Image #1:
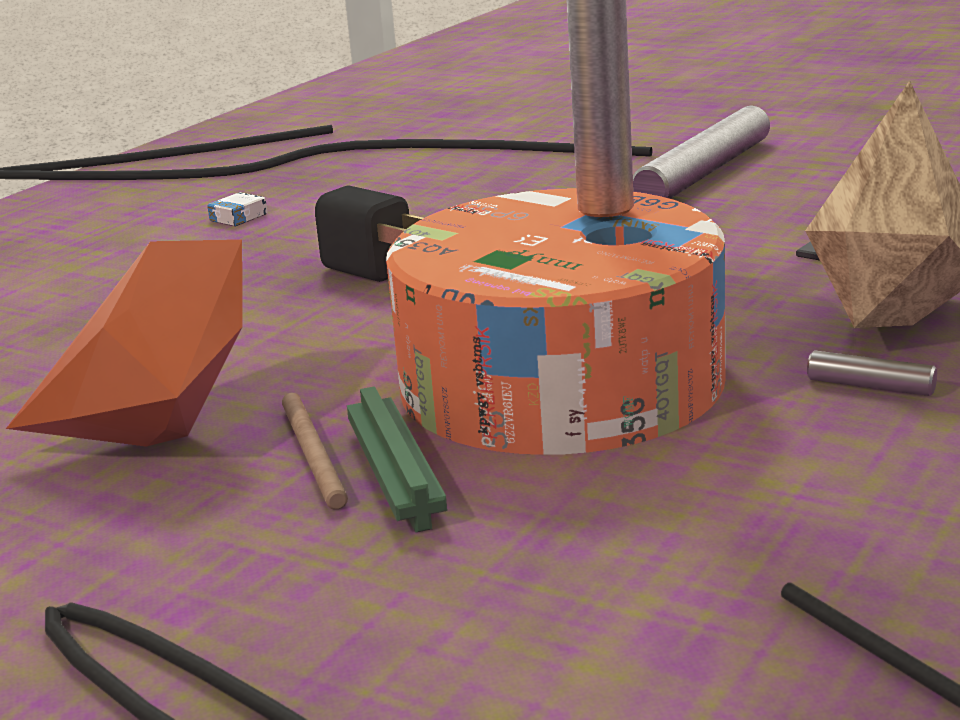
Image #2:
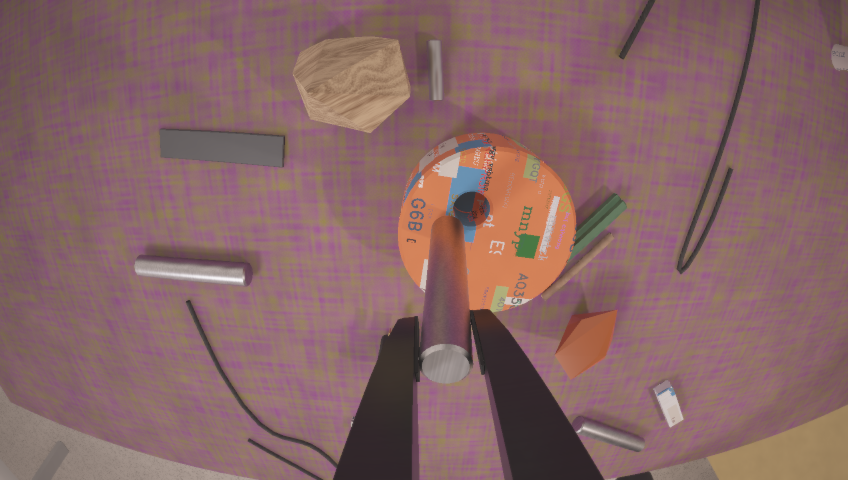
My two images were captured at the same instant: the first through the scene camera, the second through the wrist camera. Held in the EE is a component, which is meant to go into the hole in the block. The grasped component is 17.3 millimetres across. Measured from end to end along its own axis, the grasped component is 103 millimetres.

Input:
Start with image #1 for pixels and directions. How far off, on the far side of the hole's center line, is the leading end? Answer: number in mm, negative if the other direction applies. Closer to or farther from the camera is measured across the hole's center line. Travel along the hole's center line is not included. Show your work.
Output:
Image #1: leading end at (605, 210), hole at (618, 232)
Image #2: leading end at (447, 229), hole at (471, 210)
Let g be the gap along the axis, d the offset away from image #1's camera, and s the offset to the right in image #1
s ≈ -3.5 mm
In image #1 it looks 6.8 mm out along the axis: 0.94 g + 0.33 d = 6.8
In image #2 it looks -15.2 mm across the axis (right is positive): -0.99 d - 0.16 s = -15.2
Solving: g = 1.6 mm, d = 15.9 mm
Final answer: 15.9

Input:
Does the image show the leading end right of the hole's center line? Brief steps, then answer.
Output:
Leading end at (605, 210), hole at (618, 232)
Gap along the axis ≈ 1.7 mm
Pushed straight in, it lands at (606, 215)
Its miss has a component of 11.7 px left
Scale that way ≈ 3.32 px/mm
Offset = 11.7 / 3.32 = 3.5 mm
Final answer: no

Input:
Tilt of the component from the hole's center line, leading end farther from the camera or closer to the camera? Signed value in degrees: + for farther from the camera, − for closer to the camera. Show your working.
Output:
If it were straight, the component would be seen about 72° from end-on
It's seen about 75° from end-on
Its rear end leans 75 - 72 = 3° farther from the camera, so its leading end points closer to the camera
Final answer: -3
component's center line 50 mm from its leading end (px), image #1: (598, 46)
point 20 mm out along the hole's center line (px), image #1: (616, 167)
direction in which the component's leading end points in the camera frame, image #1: [0.07, 0.93, 0.35]
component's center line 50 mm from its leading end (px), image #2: (447, 278)
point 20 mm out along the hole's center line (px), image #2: (476, 224)
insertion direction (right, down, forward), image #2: [-0.01, -0.41, 0.91]
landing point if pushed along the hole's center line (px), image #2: (447, 228)

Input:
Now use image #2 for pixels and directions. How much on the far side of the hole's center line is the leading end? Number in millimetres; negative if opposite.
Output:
7.5

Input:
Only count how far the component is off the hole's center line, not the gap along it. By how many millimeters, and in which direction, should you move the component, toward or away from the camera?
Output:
7.5 mm toward the camera

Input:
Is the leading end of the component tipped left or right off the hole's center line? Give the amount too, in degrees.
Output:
right, 3°
